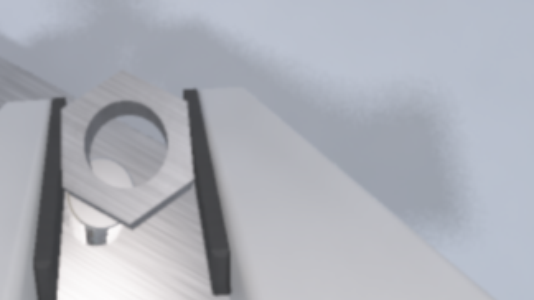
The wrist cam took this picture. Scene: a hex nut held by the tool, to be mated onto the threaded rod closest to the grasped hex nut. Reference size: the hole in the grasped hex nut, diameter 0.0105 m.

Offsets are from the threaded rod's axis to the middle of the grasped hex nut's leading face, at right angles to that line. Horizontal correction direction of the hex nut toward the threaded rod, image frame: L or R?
L

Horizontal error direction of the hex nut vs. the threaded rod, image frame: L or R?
R

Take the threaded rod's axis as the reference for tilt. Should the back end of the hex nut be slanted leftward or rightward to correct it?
It should be slanted rightward.

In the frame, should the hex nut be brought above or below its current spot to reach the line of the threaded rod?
Below

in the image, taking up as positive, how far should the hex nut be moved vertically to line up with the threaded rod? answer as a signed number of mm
-3.5 mm

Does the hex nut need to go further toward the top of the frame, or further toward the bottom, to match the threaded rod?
Further toward the bottom
